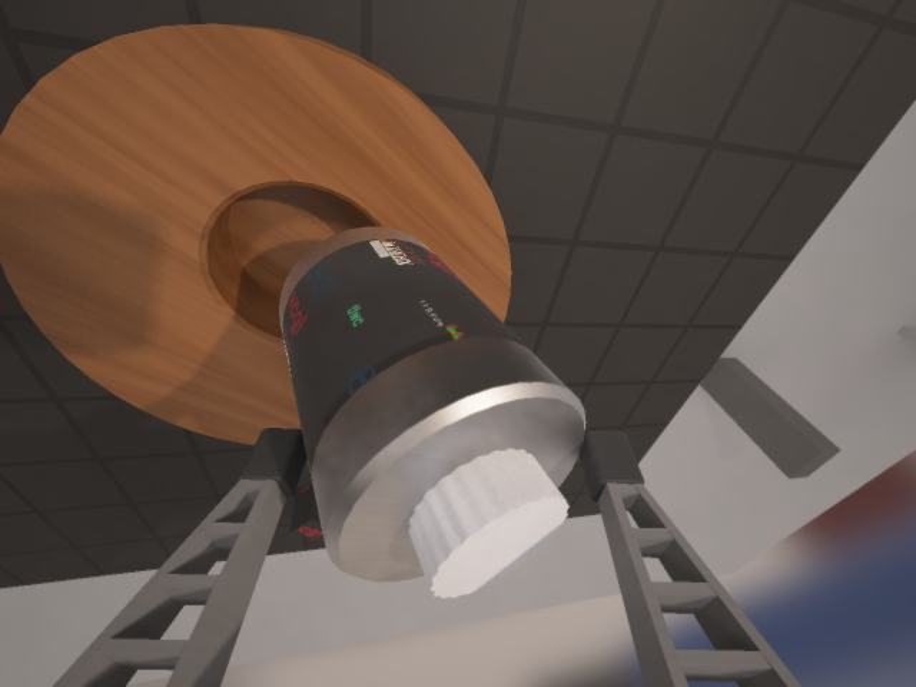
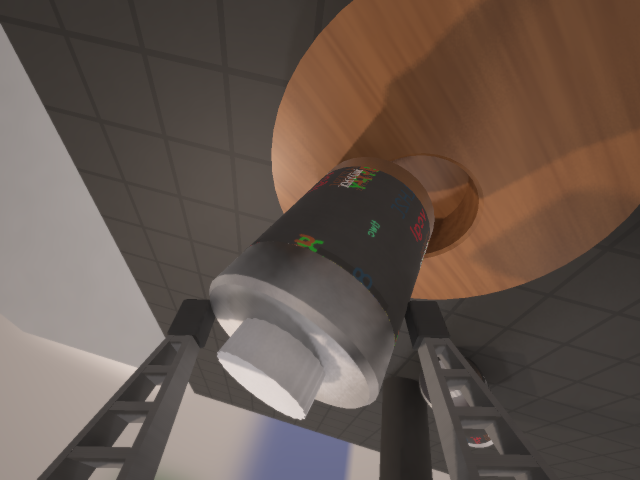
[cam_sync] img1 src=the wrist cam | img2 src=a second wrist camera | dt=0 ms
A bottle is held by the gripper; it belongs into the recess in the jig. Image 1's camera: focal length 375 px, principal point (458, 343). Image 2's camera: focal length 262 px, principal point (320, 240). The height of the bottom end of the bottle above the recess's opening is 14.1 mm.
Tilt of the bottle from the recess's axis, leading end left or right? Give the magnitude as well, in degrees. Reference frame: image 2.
15 deg right
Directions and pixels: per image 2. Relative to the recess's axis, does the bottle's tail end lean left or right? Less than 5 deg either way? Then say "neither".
Left
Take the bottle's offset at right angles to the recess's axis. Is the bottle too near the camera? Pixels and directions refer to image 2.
Yes
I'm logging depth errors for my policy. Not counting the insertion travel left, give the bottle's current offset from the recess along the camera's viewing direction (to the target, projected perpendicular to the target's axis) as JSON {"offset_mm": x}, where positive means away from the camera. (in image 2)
{"offset_mm": -10.5}
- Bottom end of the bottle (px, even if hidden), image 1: (369, 306)
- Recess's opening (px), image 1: (307, 278)
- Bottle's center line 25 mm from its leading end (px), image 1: (389, 342)
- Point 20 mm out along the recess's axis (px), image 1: (300, 306)
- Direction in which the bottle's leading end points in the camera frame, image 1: [-0.44, -0.56, 0.70]
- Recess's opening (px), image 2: (411, 214)
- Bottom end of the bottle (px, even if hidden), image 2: (372, 212)
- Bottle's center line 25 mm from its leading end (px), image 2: (354, 239)
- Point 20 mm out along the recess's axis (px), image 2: (413, 235)
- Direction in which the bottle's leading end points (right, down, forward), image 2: [0.47, -0.59, 0.66]
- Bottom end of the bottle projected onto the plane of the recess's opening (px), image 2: (373, 199)
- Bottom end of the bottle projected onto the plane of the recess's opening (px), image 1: (369, 287)
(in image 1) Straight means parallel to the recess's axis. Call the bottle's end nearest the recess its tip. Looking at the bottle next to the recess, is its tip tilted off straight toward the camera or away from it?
Its tip is tilted off away from the camera.
